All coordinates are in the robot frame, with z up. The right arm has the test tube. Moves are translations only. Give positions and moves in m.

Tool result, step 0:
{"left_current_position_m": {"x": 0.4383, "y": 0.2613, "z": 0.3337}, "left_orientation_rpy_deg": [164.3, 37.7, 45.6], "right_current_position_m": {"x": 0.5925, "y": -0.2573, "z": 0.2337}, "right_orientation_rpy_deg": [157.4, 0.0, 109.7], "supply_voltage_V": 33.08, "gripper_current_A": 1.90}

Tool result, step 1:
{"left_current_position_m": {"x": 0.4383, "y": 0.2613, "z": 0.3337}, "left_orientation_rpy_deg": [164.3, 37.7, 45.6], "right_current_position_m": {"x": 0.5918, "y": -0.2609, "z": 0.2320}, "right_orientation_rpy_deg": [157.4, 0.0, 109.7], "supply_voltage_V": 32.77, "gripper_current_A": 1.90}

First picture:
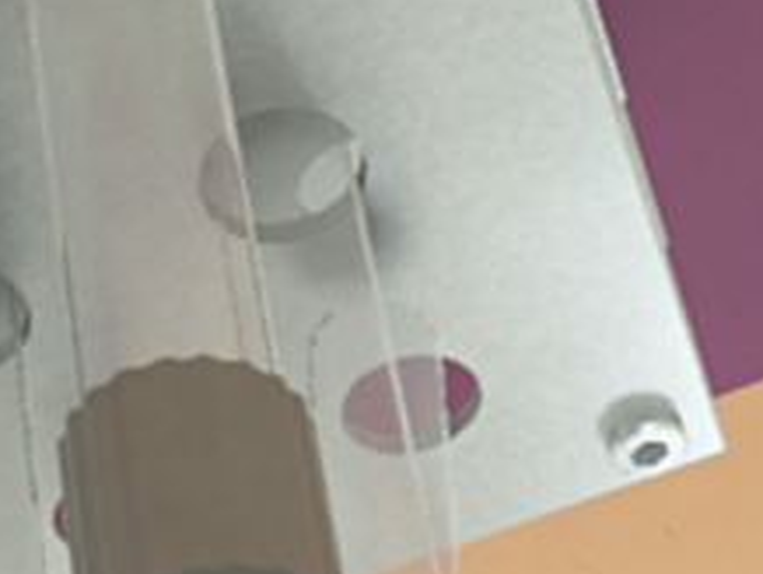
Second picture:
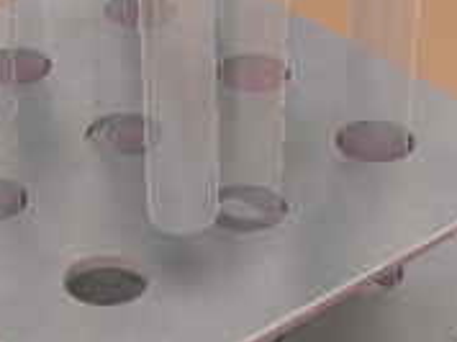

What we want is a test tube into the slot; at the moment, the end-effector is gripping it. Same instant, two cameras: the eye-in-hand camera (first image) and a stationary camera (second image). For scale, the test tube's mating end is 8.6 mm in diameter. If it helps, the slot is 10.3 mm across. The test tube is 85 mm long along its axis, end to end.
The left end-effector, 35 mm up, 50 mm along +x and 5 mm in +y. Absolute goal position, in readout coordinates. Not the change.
{"x": 0.4883, "y": 0.2663, "z": 0.3687}
